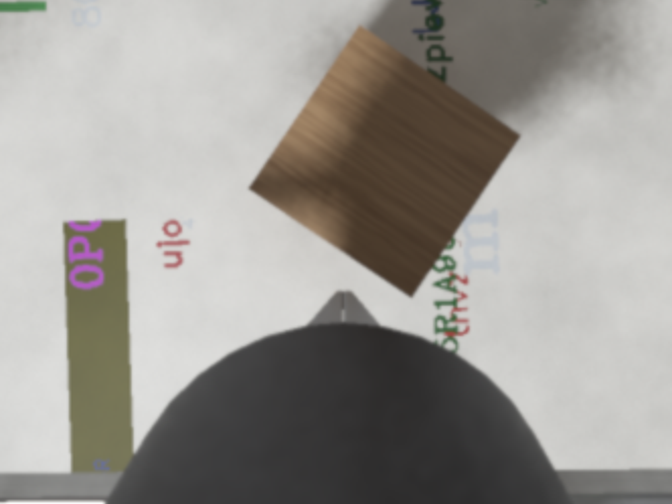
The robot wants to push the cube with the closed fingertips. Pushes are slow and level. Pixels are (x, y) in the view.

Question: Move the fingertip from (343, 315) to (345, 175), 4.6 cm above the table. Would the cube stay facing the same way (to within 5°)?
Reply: No

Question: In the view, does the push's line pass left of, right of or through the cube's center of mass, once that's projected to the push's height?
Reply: Left of it

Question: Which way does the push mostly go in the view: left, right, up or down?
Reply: up
